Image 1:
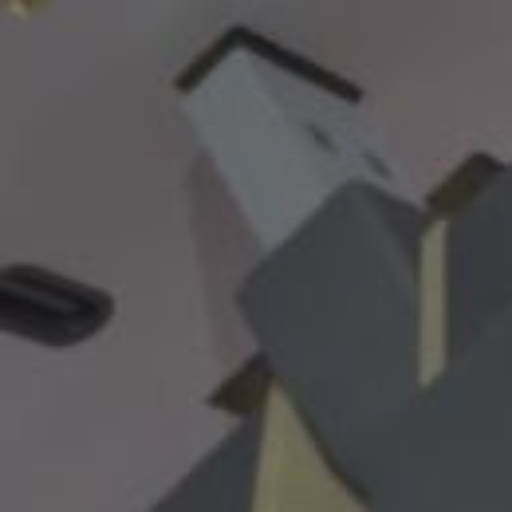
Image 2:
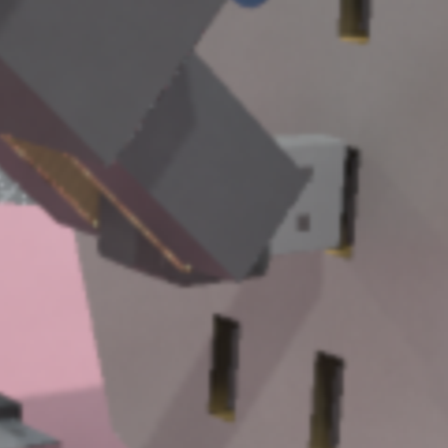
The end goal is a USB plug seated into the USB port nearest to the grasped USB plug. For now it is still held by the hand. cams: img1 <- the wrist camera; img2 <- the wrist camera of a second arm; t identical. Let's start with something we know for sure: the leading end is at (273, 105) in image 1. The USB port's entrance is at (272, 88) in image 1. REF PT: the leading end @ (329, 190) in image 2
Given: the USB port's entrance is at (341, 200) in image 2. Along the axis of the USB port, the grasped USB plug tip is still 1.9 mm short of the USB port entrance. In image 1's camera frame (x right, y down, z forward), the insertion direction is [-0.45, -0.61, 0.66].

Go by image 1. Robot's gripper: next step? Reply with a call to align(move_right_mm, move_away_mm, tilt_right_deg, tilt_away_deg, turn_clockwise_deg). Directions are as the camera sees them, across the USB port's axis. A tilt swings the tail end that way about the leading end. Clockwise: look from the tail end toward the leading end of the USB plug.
align(0.4, 1.2, -1, 0, 0)
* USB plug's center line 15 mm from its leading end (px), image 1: (399, 312)
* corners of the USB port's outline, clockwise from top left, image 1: (168, 85), (235, 21), (369, 92), (306, 151)
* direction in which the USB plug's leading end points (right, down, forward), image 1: [-0.47, -0.59, 0.66]
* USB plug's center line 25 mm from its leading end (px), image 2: (150, 209)
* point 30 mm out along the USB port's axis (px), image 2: (121, 220)
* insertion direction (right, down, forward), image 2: [0.67, -0.15, 0.73]
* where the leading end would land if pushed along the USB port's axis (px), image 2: (342, 189)
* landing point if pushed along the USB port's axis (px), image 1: (259, 80)
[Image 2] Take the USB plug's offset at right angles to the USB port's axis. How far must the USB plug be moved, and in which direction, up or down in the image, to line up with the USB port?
1.2 mm down
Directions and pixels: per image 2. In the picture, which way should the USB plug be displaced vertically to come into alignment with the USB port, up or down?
Down
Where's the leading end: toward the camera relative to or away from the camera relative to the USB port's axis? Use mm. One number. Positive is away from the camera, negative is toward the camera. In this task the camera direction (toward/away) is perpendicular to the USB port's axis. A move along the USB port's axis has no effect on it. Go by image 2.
-0.4
